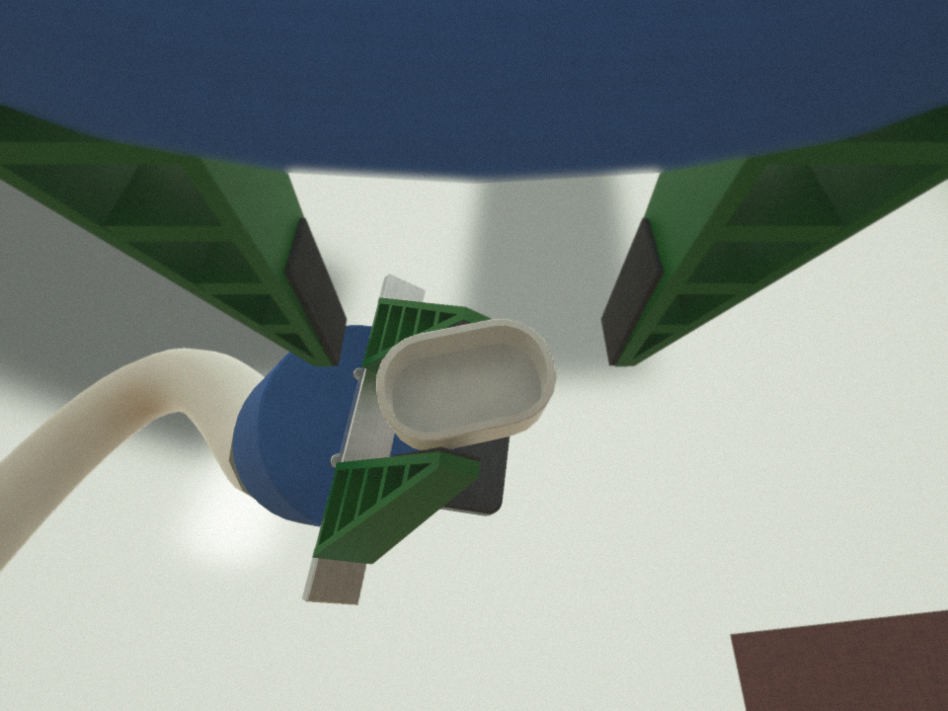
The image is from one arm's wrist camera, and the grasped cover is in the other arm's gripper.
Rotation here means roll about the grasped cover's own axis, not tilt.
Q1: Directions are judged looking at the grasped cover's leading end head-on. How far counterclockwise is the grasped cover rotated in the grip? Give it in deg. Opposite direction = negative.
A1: +21

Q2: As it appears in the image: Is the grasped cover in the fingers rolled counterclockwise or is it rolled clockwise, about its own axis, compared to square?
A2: Counterclockwise
